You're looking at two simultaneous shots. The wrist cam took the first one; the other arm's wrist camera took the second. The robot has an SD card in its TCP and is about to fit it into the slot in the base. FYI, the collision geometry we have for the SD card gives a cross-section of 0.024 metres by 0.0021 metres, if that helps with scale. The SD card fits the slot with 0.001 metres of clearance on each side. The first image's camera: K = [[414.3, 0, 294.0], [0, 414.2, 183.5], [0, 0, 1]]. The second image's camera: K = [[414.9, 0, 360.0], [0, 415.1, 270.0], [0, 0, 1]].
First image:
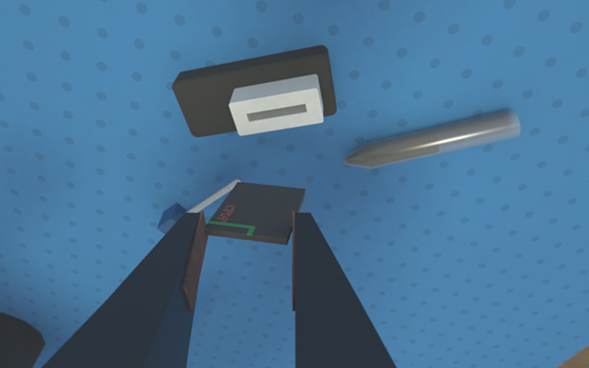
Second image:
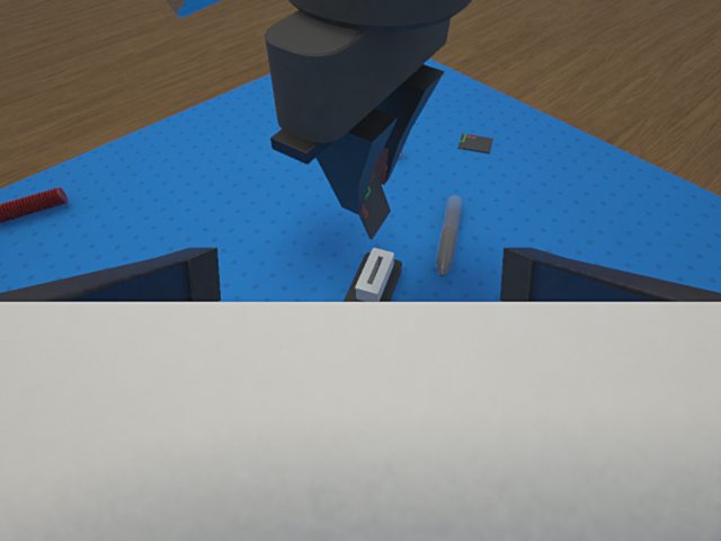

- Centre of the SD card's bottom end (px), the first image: (271, 187)
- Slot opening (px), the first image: (276, 112)
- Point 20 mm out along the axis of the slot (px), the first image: (273, 137)
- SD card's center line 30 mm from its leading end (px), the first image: (246, 233)
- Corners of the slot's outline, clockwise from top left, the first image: (246, 113), (305, 103), (307, 112), (248, 121)
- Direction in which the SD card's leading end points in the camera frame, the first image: [0.18, -0.42, 0.89]
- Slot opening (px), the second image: (375, 269)
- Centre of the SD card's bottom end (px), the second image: (380, 224)
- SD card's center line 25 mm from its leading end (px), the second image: (369, 196)
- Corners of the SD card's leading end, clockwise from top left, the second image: (388, 210), (391, 211), (372, 239), (369, 239)
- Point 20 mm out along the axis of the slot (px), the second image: (375, 251)
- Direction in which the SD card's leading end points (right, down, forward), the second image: [0.30, 0.57, 0.77]
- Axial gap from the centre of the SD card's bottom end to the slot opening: 46.9 mm
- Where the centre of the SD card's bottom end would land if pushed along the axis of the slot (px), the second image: (380, 270)
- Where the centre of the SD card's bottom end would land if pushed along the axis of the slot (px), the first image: (279, 119)
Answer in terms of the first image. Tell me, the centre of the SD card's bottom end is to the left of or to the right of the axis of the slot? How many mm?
Right, 1.7 mm
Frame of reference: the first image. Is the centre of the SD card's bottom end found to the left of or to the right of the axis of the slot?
Right
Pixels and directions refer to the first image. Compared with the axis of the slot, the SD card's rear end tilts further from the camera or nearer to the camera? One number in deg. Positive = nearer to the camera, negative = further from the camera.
12.0
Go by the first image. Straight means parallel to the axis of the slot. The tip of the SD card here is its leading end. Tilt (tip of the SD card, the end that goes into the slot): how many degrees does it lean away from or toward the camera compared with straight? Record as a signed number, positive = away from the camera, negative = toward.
12.0°
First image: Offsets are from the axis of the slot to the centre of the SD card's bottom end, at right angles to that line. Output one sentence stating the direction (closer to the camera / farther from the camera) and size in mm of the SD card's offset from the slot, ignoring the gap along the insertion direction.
The SD card is 3.0 mm farther from the camera.
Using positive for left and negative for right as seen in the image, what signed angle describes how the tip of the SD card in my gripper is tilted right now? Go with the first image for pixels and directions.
-10.5°
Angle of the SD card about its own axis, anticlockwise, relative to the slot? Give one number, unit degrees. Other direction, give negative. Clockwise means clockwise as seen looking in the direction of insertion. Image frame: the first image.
-11.7
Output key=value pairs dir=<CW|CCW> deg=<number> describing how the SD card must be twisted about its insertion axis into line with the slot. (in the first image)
dir=CCW deg=11.7
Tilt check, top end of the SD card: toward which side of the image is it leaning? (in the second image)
Left
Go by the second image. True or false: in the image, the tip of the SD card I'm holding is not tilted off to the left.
True
